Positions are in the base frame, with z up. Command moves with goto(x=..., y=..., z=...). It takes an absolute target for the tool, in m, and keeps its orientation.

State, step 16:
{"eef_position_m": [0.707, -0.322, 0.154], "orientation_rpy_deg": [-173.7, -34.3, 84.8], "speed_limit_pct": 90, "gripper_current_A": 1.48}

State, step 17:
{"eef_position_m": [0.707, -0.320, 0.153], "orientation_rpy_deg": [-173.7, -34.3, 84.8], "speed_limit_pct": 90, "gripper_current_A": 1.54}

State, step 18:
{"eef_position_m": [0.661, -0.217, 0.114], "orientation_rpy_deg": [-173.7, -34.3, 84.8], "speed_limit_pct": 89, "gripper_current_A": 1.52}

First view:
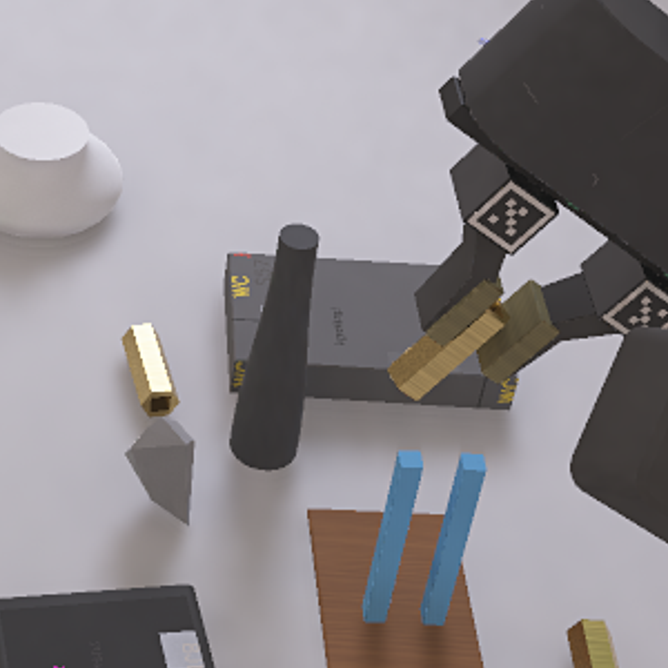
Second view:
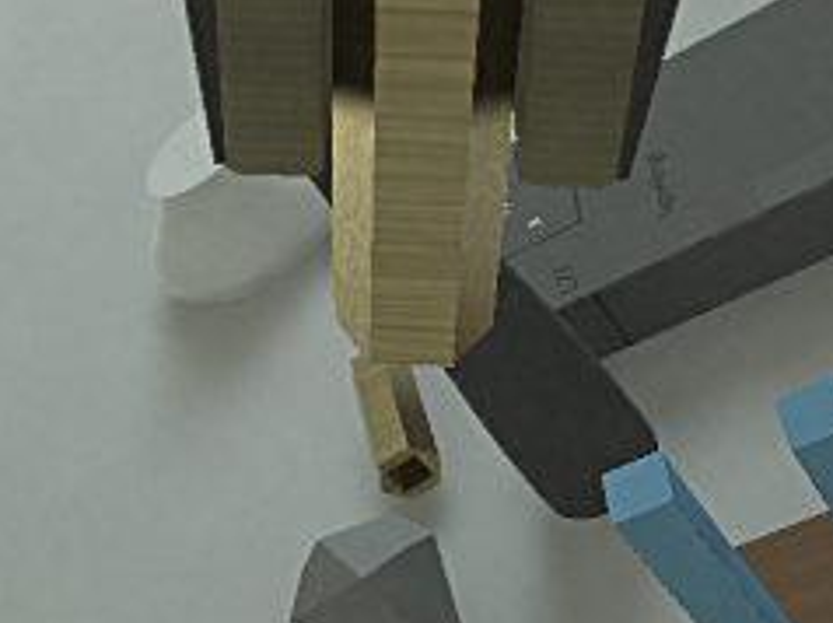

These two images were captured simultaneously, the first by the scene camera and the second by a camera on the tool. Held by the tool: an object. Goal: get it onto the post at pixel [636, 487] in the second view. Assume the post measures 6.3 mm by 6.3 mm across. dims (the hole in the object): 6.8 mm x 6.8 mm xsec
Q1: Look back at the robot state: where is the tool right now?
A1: [0.661, -0.217, 0.114]
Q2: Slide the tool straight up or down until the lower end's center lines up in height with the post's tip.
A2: goto(x=0.661, y=-0.217, z=0.085)
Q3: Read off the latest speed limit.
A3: 89%
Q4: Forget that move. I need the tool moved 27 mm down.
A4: goto(x=0.661, y=-0.217, z=0.087)
